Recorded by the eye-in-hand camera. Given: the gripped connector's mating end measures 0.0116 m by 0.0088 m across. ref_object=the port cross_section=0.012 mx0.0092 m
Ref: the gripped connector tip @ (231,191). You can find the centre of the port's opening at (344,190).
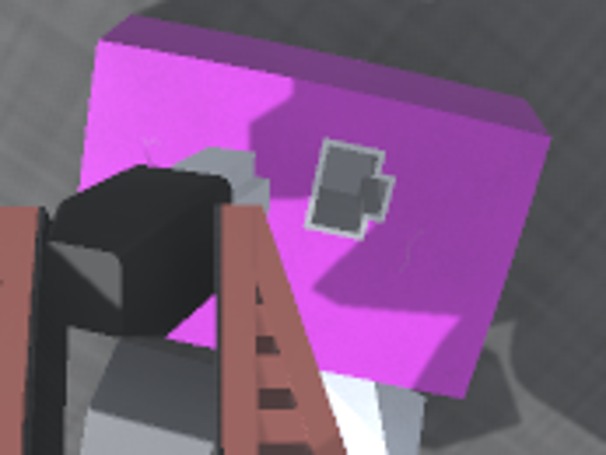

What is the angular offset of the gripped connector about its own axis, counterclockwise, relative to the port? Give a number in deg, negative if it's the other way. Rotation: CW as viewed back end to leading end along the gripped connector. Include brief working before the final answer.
Across its leading end, its midline runs from (230,231) to (232,148)
Matched to the port, that would run from (223,230) to (239,150)
So it's rolled about 10° counterclockwise
So: 10
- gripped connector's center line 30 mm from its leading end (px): (117,266)
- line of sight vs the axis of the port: 21 degrees
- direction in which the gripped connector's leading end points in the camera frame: [0.38, -0.32, 0.87]
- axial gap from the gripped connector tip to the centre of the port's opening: 5.9 mm
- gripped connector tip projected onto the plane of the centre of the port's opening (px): (236,175)
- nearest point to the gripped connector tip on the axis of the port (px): (343,206)
